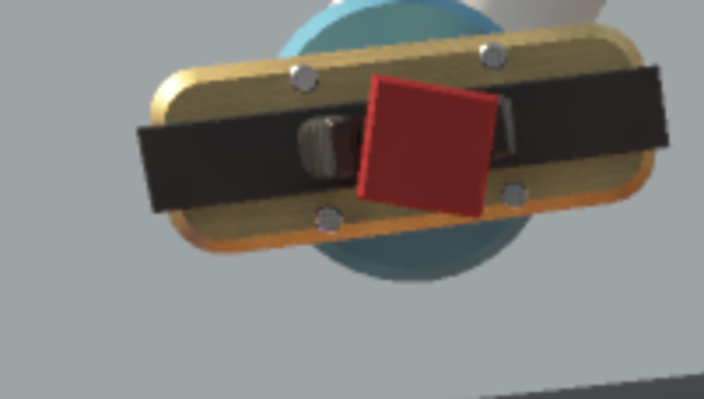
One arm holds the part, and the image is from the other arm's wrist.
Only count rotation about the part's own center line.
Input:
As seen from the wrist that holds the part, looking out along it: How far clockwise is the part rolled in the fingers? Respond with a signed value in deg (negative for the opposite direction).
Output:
-16.8
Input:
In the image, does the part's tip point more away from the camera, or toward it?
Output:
toward
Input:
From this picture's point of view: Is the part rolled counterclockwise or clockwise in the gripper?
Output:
clockwise
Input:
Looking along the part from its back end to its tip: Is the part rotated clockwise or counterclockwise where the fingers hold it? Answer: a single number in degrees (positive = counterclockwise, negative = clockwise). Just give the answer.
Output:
16.8
